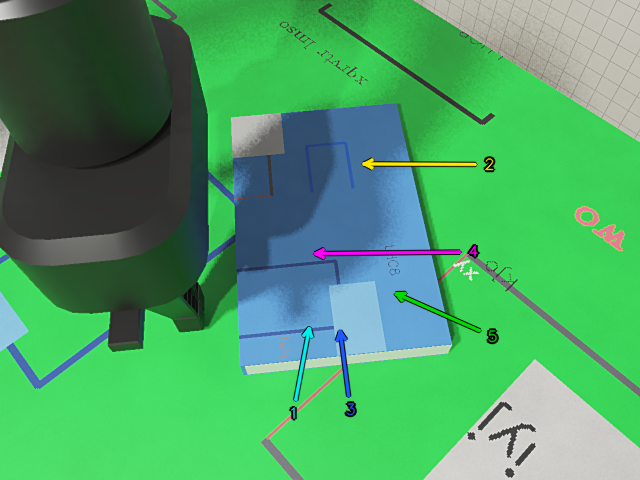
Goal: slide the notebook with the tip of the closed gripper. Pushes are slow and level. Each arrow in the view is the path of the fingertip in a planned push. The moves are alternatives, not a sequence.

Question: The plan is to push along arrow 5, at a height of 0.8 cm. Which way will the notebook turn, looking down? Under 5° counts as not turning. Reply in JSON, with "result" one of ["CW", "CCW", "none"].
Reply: {"result": "CW"}

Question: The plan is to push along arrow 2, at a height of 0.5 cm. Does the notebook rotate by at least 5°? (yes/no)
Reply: yes
